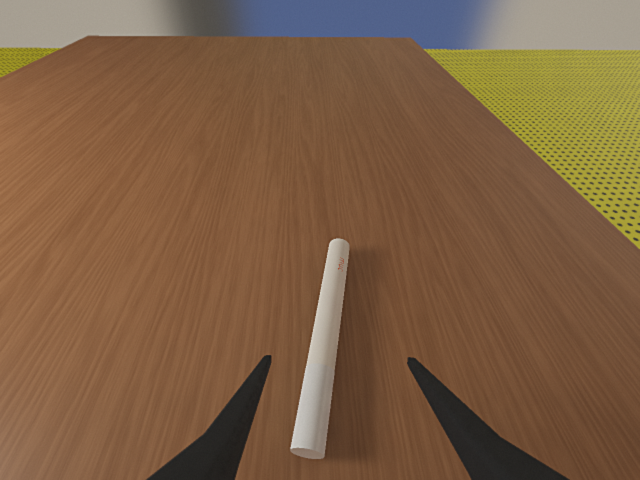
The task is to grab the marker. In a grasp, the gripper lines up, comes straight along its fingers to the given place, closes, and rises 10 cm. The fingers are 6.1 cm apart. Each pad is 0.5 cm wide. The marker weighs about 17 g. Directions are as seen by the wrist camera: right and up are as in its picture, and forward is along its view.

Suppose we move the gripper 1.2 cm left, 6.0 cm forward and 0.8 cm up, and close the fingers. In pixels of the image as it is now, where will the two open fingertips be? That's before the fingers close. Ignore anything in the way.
(266, 312) and (362, 313)

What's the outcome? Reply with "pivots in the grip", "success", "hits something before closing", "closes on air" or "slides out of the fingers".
success

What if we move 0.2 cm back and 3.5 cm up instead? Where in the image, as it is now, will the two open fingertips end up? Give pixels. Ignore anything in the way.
(270, 282) and (408, 284)

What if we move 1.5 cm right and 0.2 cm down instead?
(304, 364) and (440, 366)

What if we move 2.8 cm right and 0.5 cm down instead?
(333, 370) and (468, 372)

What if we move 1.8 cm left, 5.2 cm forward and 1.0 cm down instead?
(255, 343) and (355, 345)

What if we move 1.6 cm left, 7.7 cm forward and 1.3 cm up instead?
(265, 299) and (353, 300)

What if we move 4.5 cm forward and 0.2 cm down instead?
(283, 334) and (386, 336)

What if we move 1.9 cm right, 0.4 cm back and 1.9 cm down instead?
(314, 406) and (453, 408)

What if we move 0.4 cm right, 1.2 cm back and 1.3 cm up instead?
(277, 336) and (424, 339)
